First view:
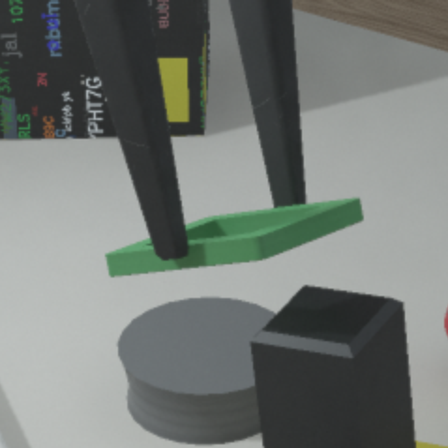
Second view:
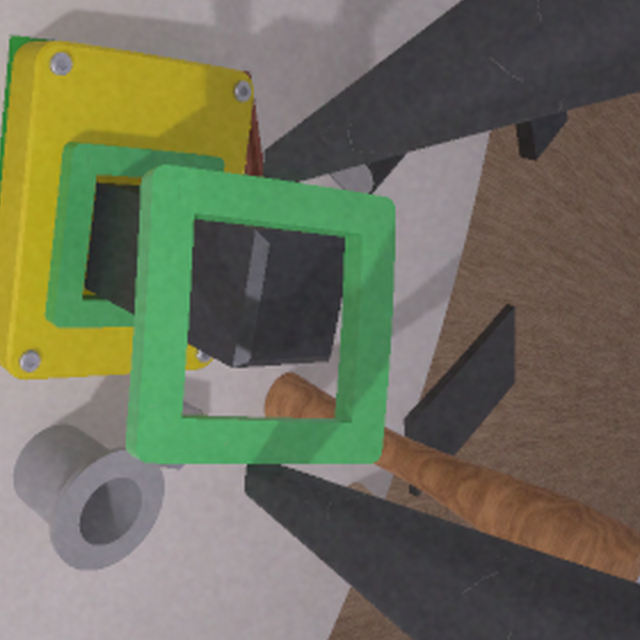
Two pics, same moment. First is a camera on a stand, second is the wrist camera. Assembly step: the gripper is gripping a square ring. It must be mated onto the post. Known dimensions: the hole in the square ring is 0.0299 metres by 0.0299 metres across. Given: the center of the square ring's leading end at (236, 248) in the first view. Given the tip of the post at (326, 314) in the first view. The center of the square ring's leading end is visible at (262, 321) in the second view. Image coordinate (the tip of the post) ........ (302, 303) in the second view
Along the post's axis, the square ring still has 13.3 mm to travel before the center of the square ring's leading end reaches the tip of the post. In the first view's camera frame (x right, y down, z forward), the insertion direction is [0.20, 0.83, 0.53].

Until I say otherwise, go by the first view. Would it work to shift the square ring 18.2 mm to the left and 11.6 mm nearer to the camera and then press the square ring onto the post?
Not yet. That move goes the wrong way. Tilt the square ring's tail end 4 deg to the right and 21 deg nearer to the camera, pivoting on its leading end. Turn it 3 deg anticlockwise, as seen from its tail end. Move the square ring 18.2 mm to the right and 11.6 mm nearer to the camera. Then slide it straight on.

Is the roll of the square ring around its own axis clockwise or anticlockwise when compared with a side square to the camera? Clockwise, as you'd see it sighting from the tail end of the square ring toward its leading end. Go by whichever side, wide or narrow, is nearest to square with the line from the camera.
clockwise
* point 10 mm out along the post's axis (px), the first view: (322, 275)
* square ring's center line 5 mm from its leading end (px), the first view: (232, 227)
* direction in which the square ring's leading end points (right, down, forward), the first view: [0.22, 0.96, 0.18]
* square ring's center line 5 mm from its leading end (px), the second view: (277, 322)
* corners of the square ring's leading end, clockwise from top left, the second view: (141, 169), (377, 202), (363, 458), (123, 456)
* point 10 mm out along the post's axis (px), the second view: (339, 318)
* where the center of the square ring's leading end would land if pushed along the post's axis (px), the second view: (213, 299)
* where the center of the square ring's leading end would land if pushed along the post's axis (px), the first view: (242, 299)
